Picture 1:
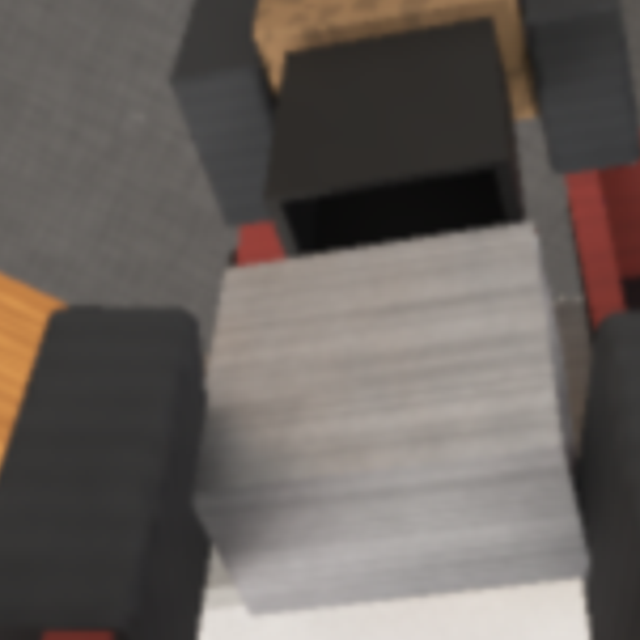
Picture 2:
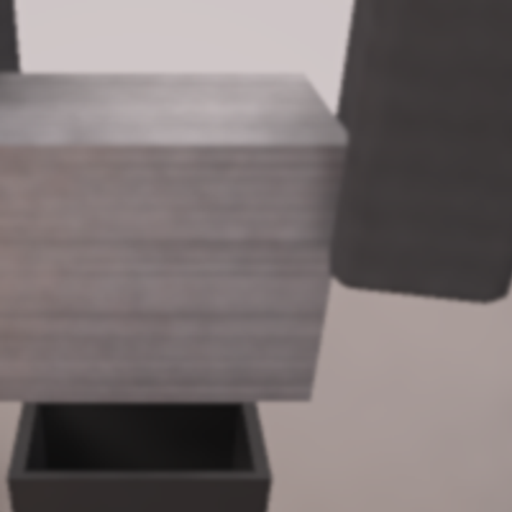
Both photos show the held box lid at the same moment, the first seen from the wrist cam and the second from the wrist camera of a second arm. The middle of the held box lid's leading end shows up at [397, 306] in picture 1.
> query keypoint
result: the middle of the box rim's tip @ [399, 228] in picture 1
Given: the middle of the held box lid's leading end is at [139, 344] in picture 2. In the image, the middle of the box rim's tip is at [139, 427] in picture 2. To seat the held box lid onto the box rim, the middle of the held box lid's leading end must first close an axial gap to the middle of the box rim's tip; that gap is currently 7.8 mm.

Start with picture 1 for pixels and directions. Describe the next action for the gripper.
It's lined up and straight, so push it straight on.
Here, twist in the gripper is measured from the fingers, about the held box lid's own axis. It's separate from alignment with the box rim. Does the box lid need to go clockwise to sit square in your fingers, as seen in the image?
Yes
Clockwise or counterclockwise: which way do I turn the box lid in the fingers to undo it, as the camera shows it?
clockwise
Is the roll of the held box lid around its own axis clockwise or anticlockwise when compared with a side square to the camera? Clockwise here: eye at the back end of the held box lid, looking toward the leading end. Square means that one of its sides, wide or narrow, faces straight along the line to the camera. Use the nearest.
anticlockwise
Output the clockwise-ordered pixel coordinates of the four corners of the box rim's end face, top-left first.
[262, 198], [508, 159], [530, 256], [298, 291]
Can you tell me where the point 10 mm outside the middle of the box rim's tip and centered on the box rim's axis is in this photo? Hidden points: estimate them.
[398, 333]
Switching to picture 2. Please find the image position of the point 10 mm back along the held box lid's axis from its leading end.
[139, 215]
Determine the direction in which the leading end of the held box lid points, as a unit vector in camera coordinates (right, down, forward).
[0.00, 0.84, 0.55]
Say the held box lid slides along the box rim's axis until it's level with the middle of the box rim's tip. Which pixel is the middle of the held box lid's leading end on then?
[139, 426]
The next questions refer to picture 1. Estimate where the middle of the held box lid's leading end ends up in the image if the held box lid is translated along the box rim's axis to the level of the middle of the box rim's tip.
[398, 226]
